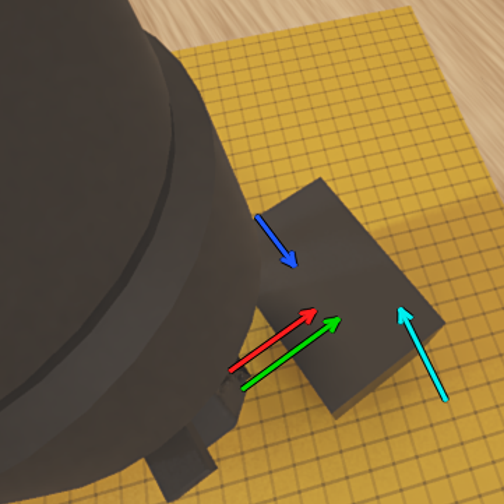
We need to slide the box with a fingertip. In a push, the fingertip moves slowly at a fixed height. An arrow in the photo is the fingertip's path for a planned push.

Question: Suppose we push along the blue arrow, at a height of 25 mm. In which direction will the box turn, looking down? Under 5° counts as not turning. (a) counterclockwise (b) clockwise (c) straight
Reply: c
